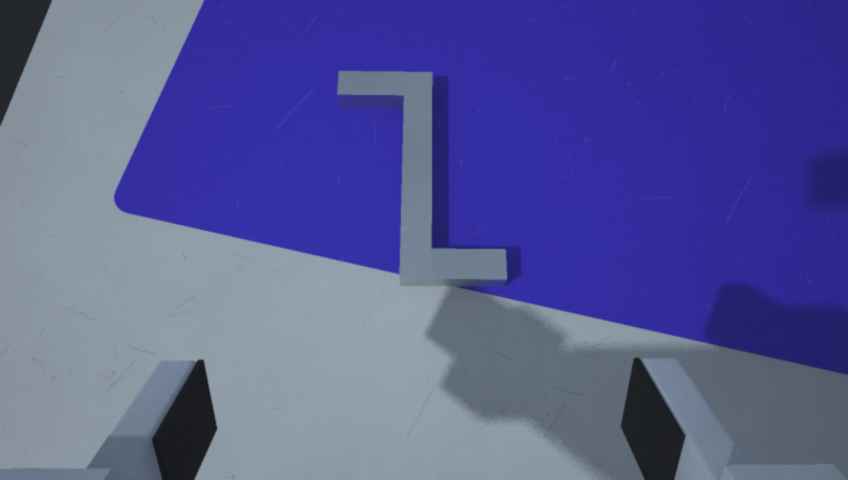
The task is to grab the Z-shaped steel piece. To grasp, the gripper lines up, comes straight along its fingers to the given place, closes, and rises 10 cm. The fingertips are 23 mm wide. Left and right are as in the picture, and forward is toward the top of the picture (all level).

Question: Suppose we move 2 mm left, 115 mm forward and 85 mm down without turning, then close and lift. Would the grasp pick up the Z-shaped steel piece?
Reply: Yes

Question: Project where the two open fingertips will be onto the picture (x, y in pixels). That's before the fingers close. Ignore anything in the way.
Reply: (301, 158) and (530, 158)
